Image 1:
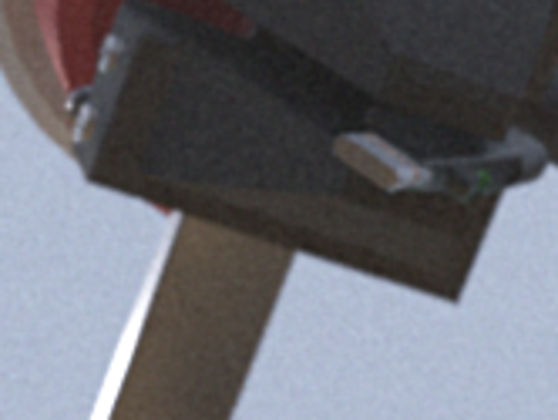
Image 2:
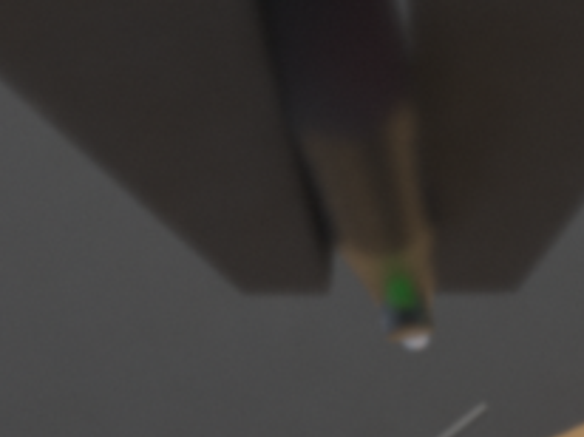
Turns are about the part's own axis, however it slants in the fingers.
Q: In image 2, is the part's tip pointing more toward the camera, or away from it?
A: Away

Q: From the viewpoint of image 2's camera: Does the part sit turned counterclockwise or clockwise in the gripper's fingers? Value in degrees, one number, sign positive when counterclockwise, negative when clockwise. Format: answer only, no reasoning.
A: 10

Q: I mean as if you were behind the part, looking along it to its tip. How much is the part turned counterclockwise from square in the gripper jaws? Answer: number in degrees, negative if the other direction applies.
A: 10

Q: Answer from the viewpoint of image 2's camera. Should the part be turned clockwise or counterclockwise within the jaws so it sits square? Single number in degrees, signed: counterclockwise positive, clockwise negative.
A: -10
